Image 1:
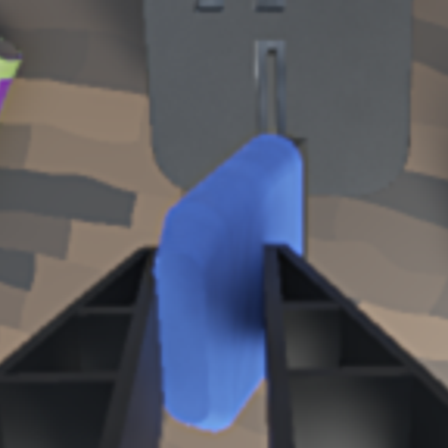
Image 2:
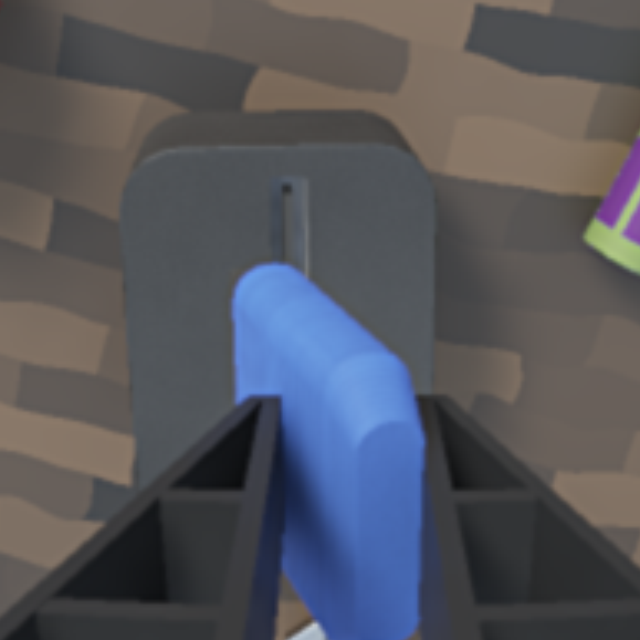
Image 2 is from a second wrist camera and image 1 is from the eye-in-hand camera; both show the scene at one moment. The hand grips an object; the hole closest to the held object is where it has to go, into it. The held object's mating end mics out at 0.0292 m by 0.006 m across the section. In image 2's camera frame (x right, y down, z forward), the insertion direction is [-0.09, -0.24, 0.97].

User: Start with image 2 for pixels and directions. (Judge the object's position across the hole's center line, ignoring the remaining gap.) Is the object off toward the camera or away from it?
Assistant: toward
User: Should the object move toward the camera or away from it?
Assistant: away
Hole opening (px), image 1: [271, 107]
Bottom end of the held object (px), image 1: [290, 220]
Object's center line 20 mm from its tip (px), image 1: [249, 266]
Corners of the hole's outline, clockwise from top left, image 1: [254, 41], [285, 41], [287, 171], [258, 171]
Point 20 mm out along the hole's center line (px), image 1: [265, 132]
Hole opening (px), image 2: [289, 256]
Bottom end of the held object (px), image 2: [254, 373]
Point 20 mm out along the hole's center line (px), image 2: [294, 293]
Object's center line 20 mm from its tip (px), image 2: [304, 436]
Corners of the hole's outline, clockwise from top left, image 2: [269, 177], [306, 177], [307, 332], [272, 333]
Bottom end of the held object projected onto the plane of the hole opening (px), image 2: [249, 240]
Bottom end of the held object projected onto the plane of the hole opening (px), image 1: [303, 122]
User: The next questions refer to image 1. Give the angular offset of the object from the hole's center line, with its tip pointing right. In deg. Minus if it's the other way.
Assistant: 15
